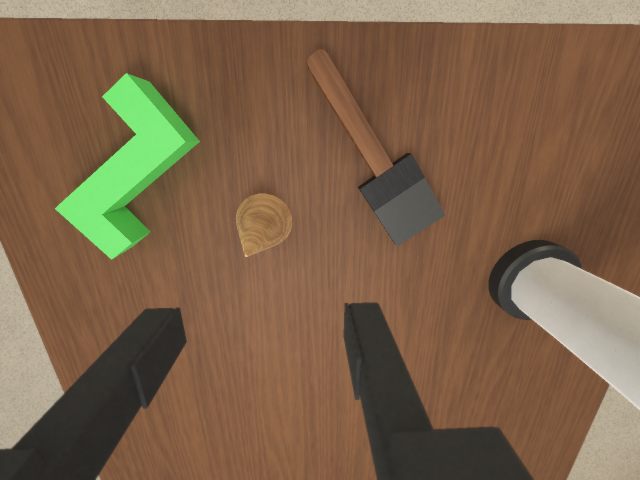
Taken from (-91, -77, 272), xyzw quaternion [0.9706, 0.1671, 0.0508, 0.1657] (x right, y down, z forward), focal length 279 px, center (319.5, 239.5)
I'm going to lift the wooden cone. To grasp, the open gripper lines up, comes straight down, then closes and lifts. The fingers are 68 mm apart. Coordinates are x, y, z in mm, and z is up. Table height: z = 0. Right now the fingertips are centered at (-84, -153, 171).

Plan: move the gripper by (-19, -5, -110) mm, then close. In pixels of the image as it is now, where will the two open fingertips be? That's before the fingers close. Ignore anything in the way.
(216, 235) and (303, 234)

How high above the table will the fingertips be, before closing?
60 mm

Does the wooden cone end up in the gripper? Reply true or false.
true
